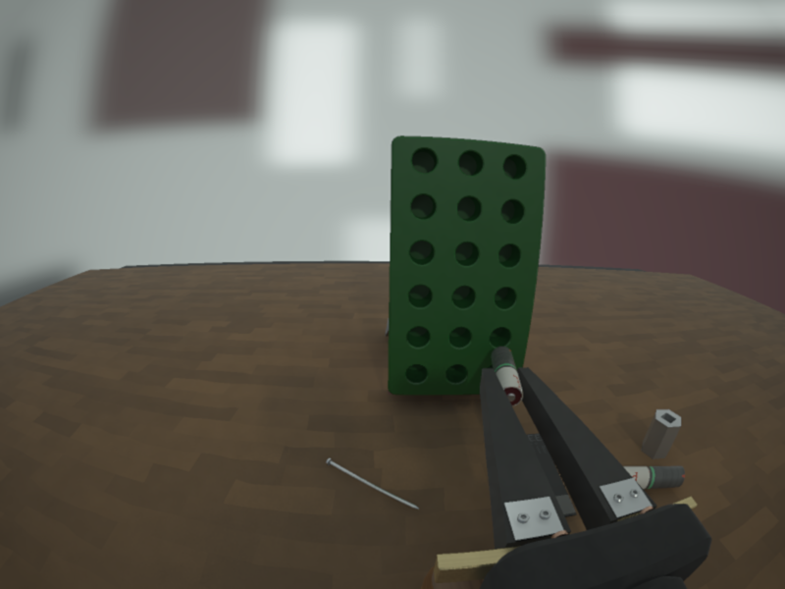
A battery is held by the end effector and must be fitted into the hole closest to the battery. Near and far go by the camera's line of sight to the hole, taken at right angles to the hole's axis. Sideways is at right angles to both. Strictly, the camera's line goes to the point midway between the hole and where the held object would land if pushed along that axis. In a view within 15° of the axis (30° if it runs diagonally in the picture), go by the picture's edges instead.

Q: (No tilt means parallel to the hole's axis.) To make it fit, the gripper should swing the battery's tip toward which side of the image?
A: Left

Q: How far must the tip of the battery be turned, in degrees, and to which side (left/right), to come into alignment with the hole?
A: 7.9 degrees, left

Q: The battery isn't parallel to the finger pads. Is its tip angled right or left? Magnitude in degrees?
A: 9.9° right

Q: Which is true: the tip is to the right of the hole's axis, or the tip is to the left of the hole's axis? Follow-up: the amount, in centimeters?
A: 0.58 cm left

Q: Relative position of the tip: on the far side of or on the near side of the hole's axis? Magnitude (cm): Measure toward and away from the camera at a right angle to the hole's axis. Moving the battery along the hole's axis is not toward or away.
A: 0.74 cm to the far side

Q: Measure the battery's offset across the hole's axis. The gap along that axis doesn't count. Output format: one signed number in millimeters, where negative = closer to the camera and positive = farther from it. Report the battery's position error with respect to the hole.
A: 7.4
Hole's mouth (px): (500, 338)
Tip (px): (501, 355)
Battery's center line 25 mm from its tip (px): (505, 374)
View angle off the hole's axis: 29.5°
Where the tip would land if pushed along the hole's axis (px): (498, 350)
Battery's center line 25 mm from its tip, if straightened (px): (512, 374)
